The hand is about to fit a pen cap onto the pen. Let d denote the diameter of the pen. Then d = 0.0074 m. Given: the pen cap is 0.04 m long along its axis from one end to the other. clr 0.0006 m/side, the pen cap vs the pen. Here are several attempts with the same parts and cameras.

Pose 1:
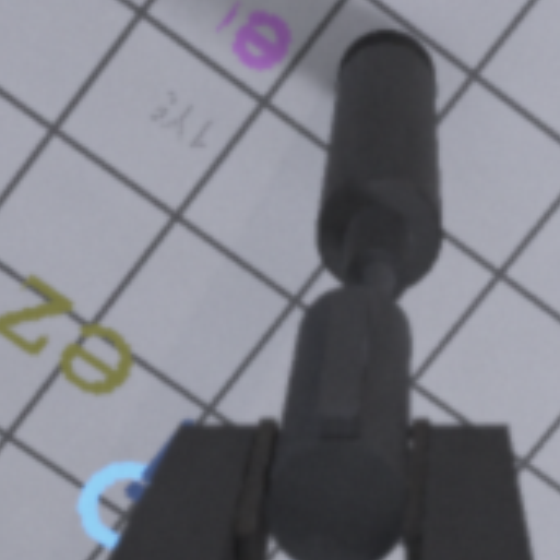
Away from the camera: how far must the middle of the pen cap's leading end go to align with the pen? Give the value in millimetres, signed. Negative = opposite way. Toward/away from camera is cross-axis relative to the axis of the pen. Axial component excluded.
-0.7
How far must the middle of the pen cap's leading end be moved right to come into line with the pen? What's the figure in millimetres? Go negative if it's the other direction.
1.9
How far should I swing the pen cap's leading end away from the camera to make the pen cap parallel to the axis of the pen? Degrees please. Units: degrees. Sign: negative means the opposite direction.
-1
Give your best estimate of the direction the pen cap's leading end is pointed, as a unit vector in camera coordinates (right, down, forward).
[-0.03, -0.24, 0.97]
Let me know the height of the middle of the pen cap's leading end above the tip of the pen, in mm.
6.7 mm

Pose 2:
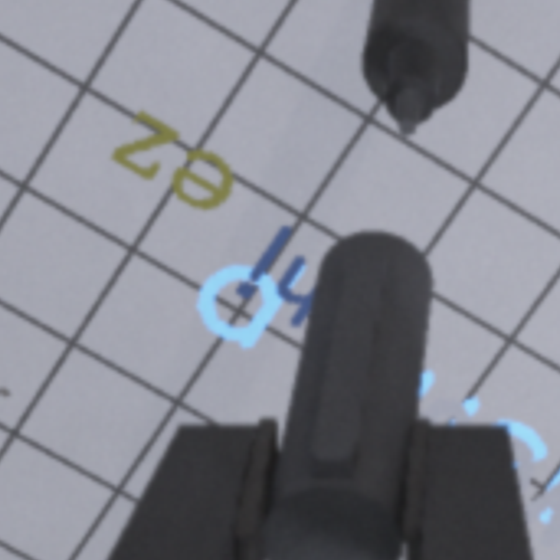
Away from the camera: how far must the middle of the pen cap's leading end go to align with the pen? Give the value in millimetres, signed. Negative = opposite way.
4.8
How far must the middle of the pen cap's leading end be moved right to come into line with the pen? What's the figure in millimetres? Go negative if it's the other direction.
1.3
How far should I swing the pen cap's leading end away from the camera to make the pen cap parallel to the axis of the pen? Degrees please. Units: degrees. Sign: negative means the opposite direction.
7
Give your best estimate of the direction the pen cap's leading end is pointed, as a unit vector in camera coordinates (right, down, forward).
[0.03, -0.45, 0.89]
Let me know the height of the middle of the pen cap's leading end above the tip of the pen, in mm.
56.5 mm

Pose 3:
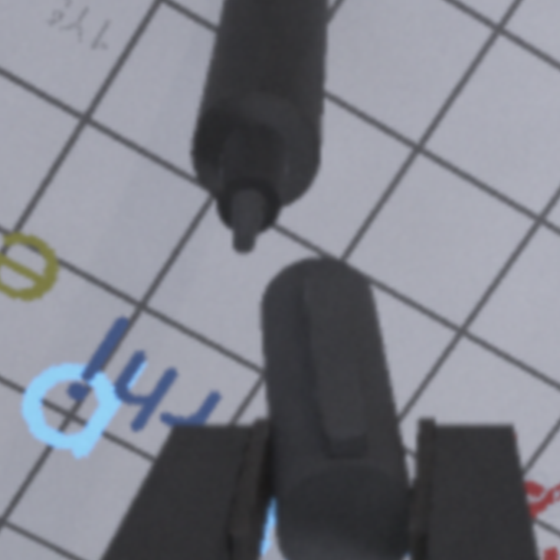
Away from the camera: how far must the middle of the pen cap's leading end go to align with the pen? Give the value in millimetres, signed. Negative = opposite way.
-3.1
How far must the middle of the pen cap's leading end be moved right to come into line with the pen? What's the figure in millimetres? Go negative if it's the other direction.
-7.7
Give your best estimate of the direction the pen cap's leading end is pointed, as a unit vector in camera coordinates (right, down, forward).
[-0.14, -0.35, 0.93]
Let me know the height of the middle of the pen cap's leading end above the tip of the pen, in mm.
6.9 mm

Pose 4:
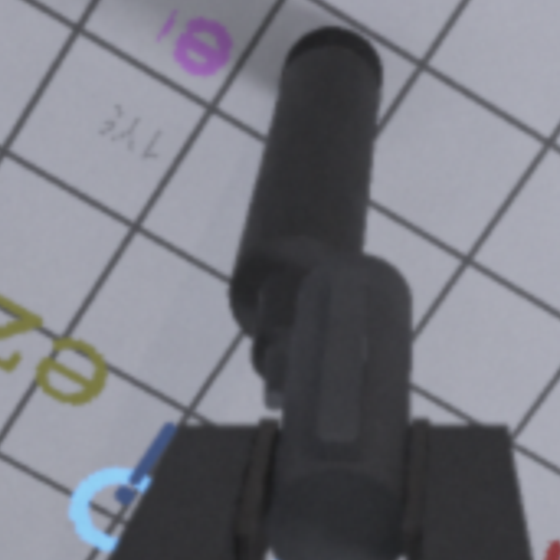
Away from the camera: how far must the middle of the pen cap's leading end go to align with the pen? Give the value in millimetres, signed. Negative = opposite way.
11.7
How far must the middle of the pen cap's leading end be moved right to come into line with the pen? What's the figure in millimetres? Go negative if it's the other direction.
-6.4
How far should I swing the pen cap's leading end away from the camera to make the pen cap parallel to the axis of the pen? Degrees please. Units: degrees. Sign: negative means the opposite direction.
2
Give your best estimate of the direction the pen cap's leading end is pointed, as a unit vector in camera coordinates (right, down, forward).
[-0.03, -0.37, 0.93]
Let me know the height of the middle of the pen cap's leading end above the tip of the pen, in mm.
0.3 mm

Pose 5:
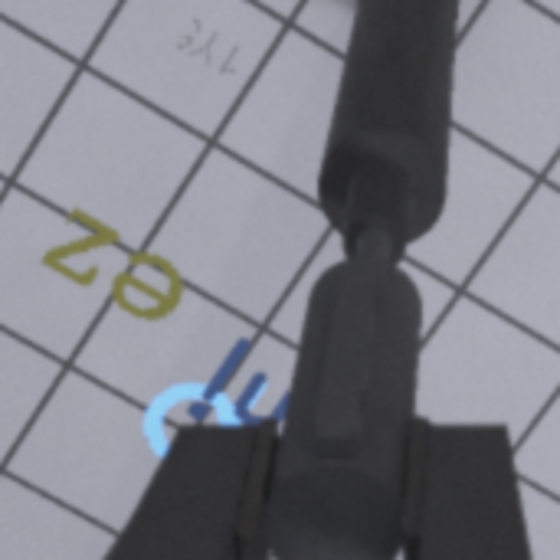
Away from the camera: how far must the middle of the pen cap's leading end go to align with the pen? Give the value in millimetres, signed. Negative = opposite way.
0.0
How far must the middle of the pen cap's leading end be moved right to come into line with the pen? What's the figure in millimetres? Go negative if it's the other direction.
0.0
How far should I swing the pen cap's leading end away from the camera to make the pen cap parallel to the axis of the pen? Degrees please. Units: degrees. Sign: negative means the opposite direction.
0
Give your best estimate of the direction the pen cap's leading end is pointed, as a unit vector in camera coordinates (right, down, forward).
[0.00, -0.35, 0.94]
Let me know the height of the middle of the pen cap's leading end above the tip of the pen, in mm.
5.7 mm

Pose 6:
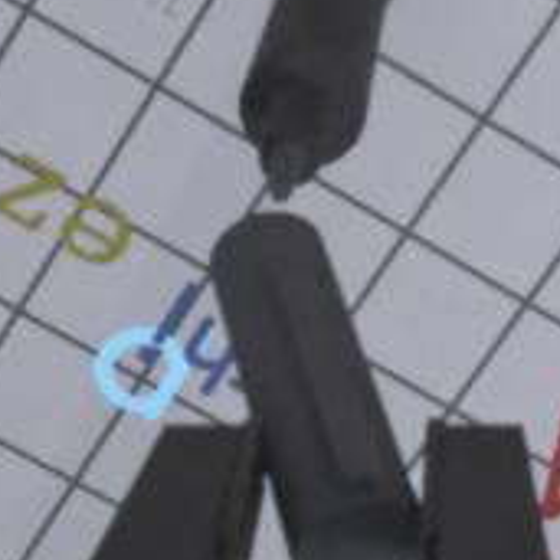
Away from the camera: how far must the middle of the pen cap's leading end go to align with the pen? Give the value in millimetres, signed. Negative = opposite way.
-1.4
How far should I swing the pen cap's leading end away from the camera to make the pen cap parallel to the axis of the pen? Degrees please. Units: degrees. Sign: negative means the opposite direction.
9
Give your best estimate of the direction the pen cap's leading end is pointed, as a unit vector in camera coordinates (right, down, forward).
[-0.28, -0.54, 0.80]
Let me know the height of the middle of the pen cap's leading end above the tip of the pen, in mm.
12.9 mm

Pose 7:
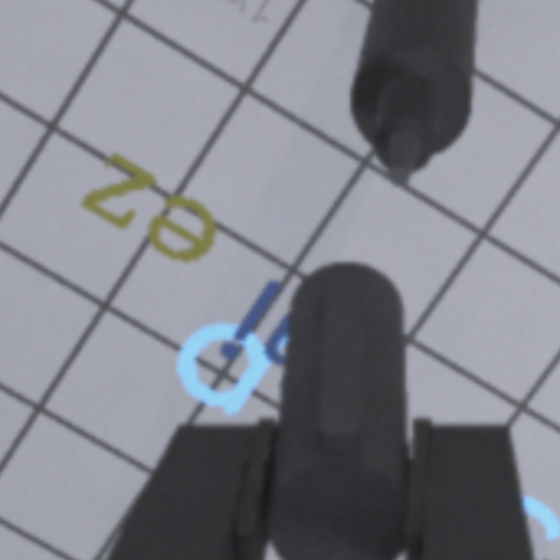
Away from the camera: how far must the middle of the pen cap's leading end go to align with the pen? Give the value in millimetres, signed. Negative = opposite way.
-6.7
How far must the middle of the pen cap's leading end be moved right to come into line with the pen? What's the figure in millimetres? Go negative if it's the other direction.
2.9
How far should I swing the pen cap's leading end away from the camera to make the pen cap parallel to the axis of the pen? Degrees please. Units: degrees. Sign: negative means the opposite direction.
-1
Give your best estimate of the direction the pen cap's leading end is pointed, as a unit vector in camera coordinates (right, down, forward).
[-0.05, -0.33, 0.94]
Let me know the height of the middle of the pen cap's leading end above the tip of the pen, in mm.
21.7 mm

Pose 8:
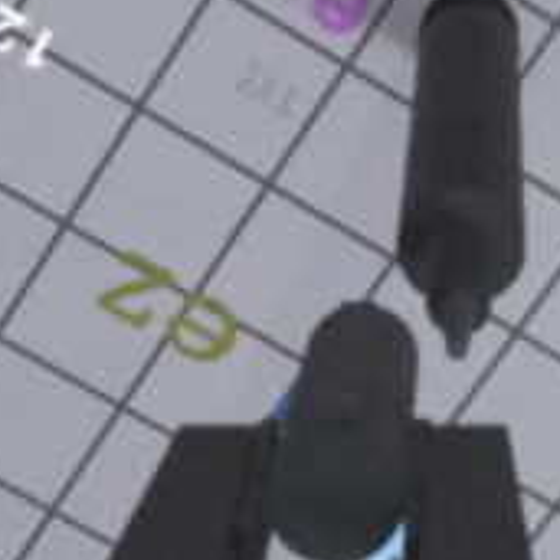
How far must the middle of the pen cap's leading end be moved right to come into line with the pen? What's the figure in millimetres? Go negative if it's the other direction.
9.1
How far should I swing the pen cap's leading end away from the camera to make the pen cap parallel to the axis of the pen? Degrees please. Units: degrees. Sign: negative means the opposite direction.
-11
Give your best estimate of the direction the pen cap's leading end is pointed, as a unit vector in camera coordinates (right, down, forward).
[-0.01, -0.17, 0.99]
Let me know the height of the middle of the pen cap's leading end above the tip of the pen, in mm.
2.4 mm
